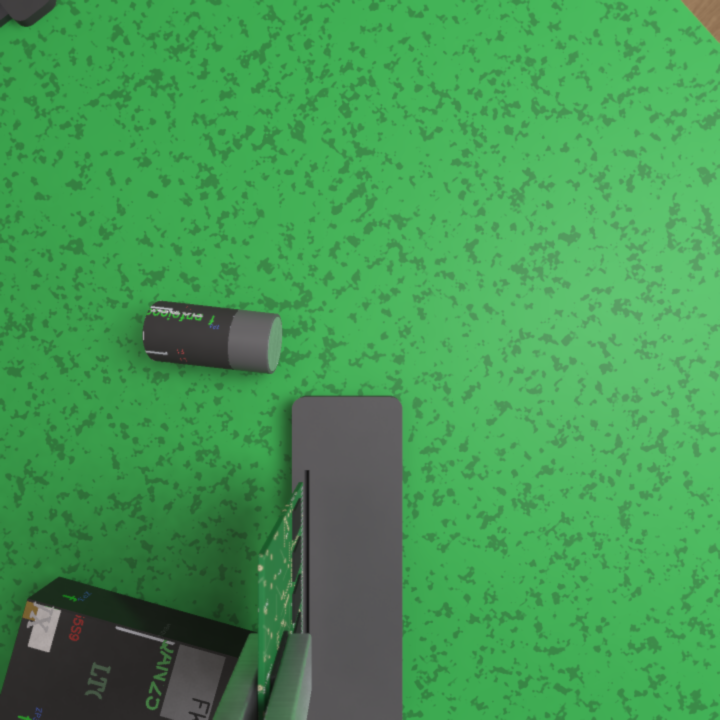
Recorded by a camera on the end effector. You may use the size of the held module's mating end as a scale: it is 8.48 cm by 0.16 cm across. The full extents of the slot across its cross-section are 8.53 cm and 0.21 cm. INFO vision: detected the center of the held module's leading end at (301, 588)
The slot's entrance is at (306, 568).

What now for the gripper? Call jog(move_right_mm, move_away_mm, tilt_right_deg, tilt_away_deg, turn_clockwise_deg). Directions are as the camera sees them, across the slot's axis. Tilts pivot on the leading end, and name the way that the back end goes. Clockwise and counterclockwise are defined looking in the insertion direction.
jog(0.0, 0.0, 0, 0, 0)
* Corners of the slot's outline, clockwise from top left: (304, 473), (309, 473), (309, 662), (304, 662)
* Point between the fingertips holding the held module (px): (280, 659)
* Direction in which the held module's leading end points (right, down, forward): [0.00, 0.00, 1.00]
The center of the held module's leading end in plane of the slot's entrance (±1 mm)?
No
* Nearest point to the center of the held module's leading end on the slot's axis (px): (301, 588)
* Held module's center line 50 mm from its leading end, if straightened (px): (270, 696)
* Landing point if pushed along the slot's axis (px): (306, 568)
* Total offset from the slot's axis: 0.0 mm
